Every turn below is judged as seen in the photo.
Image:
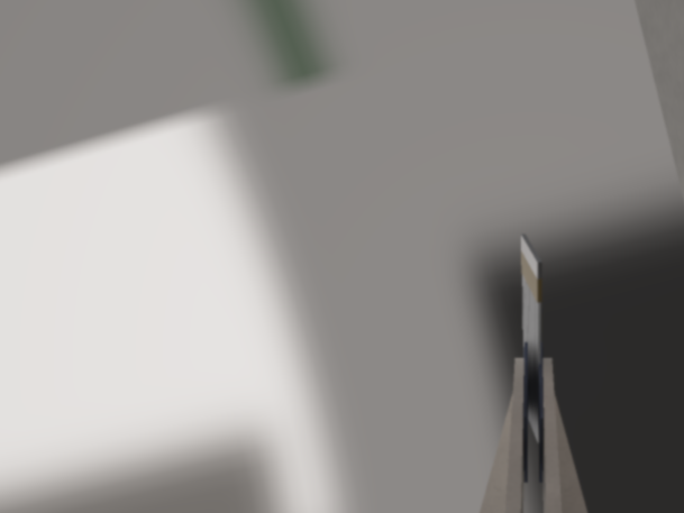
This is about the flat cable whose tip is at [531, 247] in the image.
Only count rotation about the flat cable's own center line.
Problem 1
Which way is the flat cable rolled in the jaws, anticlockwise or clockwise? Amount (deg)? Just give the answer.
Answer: 14.4° anticlockwise
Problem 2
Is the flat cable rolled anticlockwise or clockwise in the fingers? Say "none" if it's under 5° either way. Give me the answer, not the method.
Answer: Anticlockwise
